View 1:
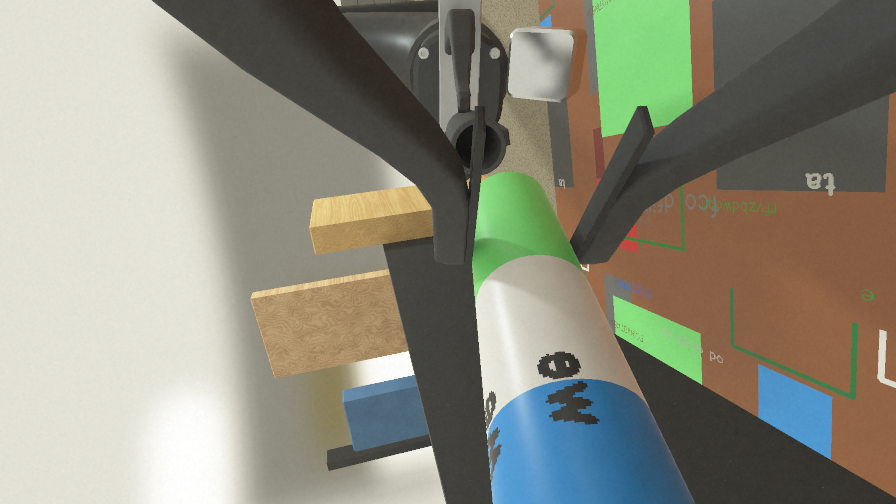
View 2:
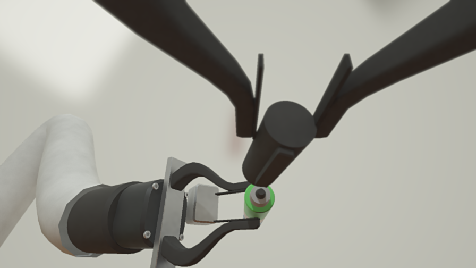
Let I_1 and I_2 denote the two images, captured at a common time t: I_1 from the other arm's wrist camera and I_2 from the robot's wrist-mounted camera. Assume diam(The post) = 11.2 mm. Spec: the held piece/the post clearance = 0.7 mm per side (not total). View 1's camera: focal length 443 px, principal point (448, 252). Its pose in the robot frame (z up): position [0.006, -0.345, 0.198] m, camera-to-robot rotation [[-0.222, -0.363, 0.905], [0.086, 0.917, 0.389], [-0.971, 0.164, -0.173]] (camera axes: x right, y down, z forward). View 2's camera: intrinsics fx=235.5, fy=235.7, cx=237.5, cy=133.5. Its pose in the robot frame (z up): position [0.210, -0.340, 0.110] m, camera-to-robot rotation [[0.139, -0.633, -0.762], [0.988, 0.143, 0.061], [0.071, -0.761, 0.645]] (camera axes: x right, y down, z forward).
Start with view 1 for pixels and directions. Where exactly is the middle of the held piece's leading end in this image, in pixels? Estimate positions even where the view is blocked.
(478, 147)
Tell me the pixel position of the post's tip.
(501, 186)
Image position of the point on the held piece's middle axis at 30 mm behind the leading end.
(469, 135)
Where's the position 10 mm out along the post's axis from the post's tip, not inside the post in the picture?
(497, 171)
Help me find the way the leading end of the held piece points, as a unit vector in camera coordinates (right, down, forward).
[0.04, 0.36, -0.93]
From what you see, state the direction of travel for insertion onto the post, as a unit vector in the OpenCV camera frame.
[0.00, 0.51, -0.86]
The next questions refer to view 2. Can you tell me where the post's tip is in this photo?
(261, 191)
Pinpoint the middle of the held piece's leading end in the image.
(259, 169)
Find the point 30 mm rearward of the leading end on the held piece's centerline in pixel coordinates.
(281, 136)
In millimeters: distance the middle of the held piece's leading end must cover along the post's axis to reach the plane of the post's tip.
23 mm
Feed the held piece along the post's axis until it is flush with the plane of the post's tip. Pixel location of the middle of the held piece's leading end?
(256, 183)
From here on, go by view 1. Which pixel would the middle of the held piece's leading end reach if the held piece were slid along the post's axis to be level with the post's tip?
(484, 177)
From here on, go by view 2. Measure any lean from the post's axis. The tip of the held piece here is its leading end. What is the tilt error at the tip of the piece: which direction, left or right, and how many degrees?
Left, 10°
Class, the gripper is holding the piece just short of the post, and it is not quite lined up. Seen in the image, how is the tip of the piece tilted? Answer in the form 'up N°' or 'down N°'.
down 2°
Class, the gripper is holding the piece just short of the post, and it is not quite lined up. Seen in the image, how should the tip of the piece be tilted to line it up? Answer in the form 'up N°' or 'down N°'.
up 2°
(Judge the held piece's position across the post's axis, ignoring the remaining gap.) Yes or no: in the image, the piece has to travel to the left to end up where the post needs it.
No
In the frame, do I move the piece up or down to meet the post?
down
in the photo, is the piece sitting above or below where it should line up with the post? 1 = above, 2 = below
1
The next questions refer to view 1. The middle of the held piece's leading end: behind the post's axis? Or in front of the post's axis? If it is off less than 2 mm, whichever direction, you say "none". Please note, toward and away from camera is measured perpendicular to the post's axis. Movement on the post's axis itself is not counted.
in front
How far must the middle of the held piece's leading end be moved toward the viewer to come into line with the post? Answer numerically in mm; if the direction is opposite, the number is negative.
-3
